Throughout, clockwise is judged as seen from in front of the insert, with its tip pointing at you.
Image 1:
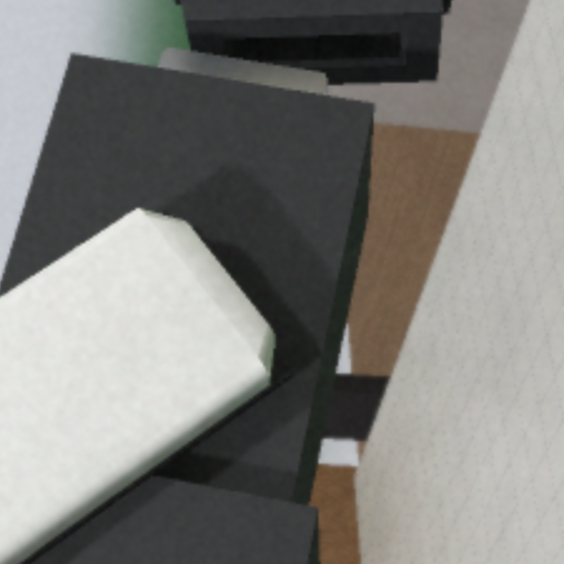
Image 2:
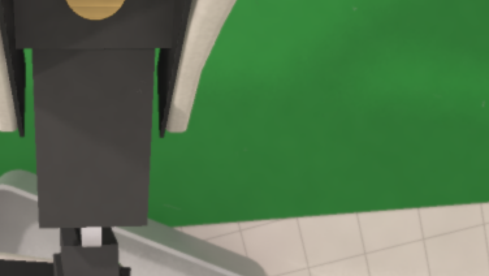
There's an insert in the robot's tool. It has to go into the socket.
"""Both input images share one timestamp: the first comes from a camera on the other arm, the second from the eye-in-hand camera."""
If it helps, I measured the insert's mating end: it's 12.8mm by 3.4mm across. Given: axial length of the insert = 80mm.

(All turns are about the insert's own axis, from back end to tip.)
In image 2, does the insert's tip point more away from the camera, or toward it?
away

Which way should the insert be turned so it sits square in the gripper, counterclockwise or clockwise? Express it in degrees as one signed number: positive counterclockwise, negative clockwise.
3.1
